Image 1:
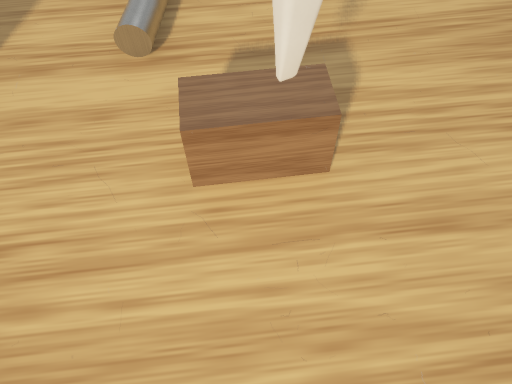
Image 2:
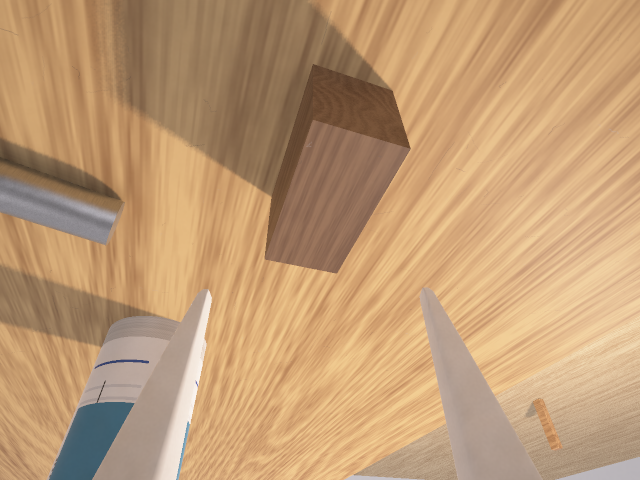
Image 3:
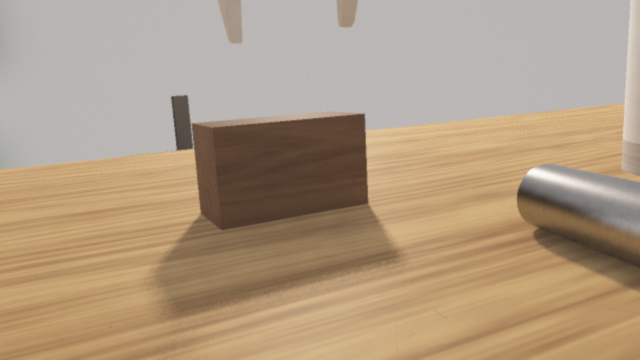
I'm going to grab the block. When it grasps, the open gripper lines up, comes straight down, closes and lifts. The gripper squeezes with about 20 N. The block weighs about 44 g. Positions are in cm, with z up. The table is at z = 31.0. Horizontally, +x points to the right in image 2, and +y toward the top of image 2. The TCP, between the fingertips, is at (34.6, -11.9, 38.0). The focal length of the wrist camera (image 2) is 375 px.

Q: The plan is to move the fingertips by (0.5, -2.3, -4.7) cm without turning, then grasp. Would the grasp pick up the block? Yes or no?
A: Yes
